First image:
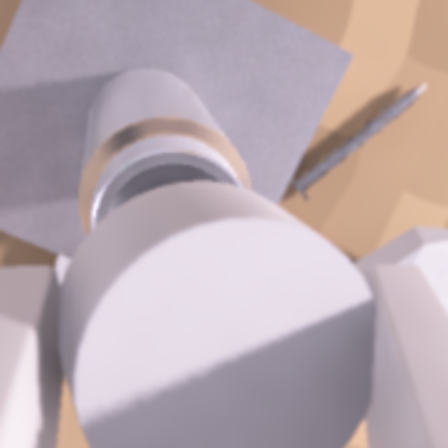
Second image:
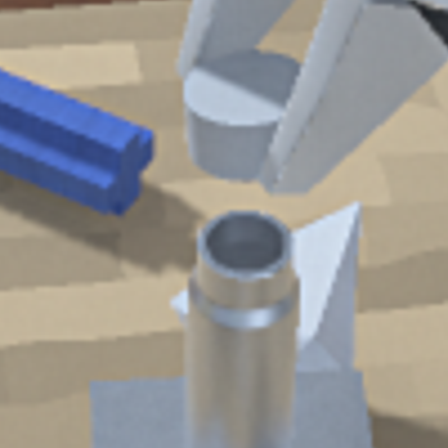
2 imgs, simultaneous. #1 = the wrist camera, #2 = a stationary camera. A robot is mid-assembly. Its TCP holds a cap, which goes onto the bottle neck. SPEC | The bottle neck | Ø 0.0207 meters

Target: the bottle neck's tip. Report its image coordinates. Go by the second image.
[246, 242]

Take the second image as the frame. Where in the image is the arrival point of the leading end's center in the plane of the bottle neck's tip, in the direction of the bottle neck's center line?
[248, 242]

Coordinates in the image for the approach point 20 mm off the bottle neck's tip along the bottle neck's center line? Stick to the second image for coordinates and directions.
[248, 176]

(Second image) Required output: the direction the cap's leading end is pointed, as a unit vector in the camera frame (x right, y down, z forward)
[0.03, 0.79, 0.61]

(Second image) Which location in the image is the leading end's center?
[252, 144]

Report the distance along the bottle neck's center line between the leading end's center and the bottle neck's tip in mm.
29 mm

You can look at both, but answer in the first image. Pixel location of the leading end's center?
[192, 314]

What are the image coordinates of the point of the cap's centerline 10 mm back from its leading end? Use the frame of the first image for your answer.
[221, 353]

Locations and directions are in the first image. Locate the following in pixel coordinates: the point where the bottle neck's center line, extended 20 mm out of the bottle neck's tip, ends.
[186, 279]

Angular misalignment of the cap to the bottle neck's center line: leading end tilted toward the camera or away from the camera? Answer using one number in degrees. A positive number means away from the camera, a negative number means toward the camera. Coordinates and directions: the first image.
-2.1

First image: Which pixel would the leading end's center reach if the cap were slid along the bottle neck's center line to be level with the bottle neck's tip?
[172, 233]

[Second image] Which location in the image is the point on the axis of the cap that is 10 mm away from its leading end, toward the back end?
[249, 104]

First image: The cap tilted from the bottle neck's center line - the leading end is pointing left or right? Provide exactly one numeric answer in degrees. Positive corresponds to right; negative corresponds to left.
-9.1

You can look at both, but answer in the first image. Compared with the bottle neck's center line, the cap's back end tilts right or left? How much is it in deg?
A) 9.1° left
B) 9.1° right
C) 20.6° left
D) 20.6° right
B

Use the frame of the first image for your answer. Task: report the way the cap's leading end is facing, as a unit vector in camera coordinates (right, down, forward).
[-0.32, -0.27, 0.91]

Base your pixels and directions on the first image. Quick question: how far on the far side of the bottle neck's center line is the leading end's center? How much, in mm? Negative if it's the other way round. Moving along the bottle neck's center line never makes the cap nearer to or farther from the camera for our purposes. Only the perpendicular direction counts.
1

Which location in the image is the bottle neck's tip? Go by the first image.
[173, 229]

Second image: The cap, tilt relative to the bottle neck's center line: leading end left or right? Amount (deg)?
right, 5.0°
